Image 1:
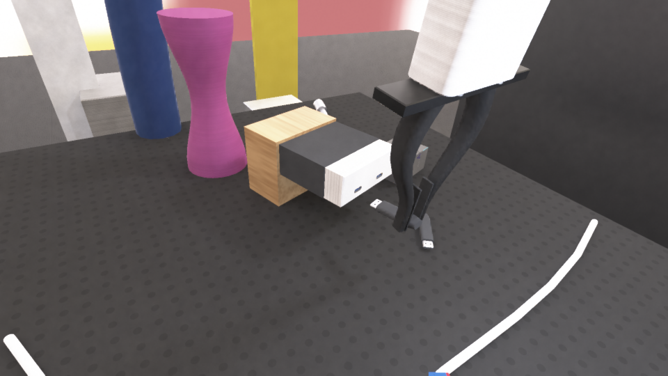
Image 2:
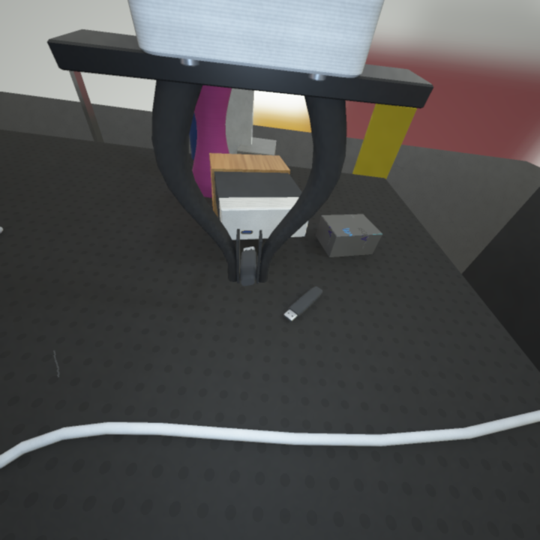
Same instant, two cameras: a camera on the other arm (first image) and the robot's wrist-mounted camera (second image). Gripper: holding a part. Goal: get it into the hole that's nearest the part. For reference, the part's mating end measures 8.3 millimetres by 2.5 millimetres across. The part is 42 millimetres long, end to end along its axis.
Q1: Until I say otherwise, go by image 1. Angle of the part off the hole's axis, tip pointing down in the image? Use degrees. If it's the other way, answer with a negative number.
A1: 1
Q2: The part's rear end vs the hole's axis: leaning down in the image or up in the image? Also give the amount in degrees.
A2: up, 1 deg
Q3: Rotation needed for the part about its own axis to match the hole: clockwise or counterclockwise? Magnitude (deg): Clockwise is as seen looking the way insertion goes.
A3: clockwise, 15 deg
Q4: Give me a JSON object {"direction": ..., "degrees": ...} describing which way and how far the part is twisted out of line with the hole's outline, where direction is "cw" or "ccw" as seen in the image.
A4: {"direction": "ccw", "degrees": 15}
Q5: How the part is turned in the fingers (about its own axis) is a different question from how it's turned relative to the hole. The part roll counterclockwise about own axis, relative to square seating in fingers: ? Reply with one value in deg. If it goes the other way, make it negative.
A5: 15
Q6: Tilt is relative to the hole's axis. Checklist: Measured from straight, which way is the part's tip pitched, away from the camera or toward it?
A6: The tip is pitched 14° away from the camera.
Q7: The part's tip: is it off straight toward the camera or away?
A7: Away, by 14°.
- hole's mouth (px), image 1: [357, 189]
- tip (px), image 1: [373, 202]
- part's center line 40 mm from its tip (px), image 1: [415, 223]
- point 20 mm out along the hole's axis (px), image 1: [379, 200]
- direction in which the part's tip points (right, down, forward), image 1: [-0.62, -0.32, 0.72]
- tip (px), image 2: [248, 248]
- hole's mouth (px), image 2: [246, 232]
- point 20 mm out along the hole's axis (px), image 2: [251, 247]
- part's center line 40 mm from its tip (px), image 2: [247, 280]
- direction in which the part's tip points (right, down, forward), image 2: [-0.06, -0.55, 0.83]
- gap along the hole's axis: 16 mm
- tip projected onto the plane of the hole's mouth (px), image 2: [245, 236]
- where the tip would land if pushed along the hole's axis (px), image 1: [356, 193]
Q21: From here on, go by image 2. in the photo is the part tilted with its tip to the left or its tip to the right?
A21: right
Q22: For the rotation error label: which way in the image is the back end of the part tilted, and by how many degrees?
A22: Left, 8°
